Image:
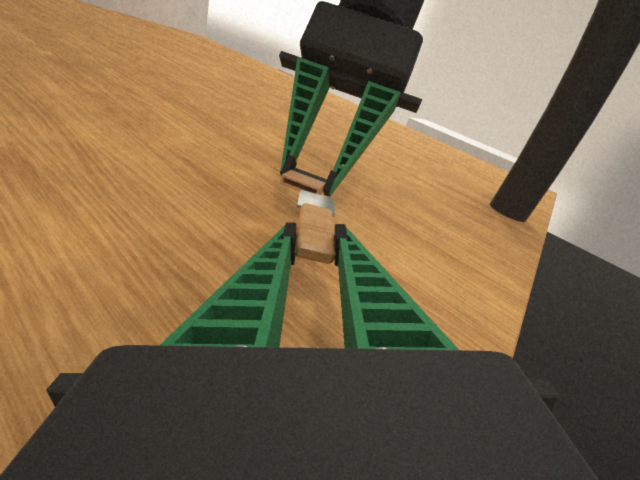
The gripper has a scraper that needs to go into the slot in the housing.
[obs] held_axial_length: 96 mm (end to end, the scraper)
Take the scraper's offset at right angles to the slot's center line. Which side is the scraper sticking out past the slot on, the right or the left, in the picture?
right
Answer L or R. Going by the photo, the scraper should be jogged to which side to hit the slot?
L
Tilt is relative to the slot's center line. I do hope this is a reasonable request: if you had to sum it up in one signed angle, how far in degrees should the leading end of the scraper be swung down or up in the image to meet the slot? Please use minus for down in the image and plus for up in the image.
-5°
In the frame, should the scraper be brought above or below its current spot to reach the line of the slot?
Above
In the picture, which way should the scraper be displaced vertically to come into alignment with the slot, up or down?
Up
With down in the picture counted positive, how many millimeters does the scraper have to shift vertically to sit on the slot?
-5 mm
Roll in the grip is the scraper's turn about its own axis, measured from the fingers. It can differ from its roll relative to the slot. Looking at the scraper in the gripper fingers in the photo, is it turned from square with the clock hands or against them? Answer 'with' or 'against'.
with
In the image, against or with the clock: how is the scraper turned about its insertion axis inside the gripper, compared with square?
with the clock
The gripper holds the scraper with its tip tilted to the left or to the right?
The tip is tilted to the left.
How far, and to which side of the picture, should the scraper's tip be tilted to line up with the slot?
14° to the right
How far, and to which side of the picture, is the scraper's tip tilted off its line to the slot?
14° to the left
